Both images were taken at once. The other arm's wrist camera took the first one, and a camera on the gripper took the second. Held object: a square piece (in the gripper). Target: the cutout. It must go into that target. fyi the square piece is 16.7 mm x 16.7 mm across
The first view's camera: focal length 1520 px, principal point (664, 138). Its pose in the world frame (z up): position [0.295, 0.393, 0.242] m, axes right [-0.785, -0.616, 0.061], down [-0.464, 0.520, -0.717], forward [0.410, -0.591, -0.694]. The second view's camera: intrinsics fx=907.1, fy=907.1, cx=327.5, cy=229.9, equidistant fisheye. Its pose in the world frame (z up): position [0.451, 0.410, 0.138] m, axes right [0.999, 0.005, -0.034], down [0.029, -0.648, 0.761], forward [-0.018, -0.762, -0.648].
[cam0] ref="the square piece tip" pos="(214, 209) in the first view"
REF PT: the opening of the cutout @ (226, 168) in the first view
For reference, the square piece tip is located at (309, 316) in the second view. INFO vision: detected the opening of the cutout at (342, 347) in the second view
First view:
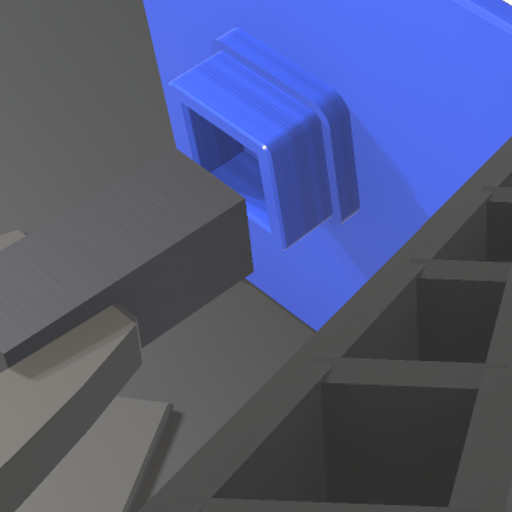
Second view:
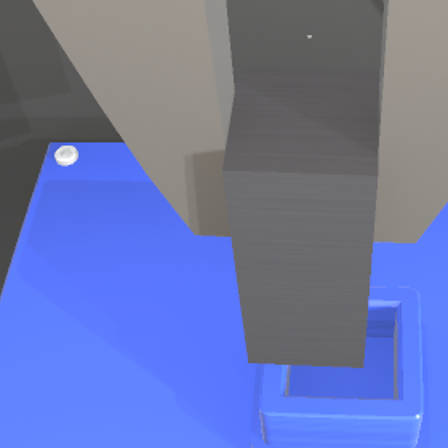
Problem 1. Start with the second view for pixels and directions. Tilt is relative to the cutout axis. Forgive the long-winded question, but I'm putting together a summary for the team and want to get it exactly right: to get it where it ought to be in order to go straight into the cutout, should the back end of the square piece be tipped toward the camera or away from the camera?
Away
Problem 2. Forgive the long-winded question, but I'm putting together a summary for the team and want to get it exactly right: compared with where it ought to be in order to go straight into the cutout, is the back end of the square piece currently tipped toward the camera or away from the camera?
Toward
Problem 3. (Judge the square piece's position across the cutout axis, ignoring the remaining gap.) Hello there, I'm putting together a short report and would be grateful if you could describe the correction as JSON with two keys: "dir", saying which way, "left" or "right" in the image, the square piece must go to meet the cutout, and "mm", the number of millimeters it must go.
{"dir": "right", "mm": 5.2}
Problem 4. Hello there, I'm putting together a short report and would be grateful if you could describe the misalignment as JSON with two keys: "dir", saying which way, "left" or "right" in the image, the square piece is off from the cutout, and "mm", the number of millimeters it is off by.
{"dir": "left", "mm": 5.2}
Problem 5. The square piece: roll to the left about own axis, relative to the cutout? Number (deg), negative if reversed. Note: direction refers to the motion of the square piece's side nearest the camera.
1
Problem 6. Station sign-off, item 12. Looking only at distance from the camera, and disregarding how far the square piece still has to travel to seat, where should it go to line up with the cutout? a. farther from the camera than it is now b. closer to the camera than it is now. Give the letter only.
b
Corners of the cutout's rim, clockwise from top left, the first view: (184, 106), (254, 155), (267, 229), (199, 180)
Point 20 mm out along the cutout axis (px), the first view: (125, 236)
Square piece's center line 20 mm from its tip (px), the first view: (109, 277)
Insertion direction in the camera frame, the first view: [0.62, -0.52, 0.59]
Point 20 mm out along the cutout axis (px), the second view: (345, 268)
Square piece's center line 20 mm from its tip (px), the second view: (307, 236)
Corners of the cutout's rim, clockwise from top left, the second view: (291, 301), (397, 304), (398, 396), (284, 393)
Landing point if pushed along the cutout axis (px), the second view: (309, 342)
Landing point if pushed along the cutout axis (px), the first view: (248, 186)
